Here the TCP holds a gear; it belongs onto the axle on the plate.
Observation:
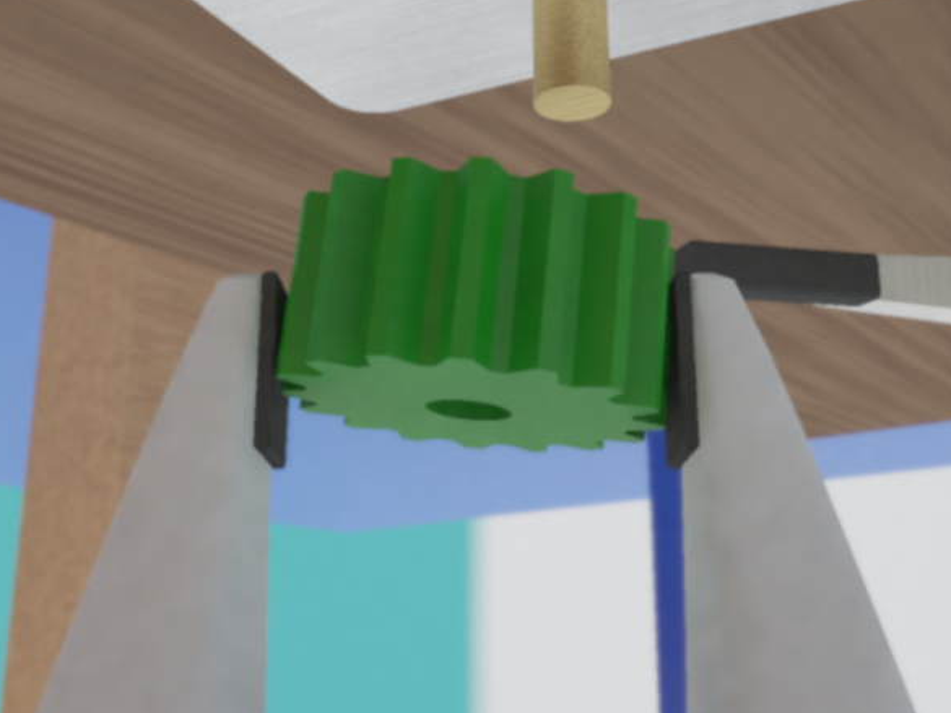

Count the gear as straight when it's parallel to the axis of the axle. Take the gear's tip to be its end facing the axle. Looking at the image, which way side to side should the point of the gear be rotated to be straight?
Left

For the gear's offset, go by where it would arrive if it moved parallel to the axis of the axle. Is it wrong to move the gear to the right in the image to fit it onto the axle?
No

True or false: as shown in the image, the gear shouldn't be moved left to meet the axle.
True

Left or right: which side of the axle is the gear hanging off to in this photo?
left

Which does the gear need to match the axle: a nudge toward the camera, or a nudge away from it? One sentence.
It needs a nudge toward the camera.

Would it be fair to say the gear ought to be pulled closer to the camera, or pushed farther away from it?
pulled

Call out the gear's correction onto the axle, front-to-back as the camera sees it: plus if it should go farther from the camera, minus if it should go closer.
-1.7 mm
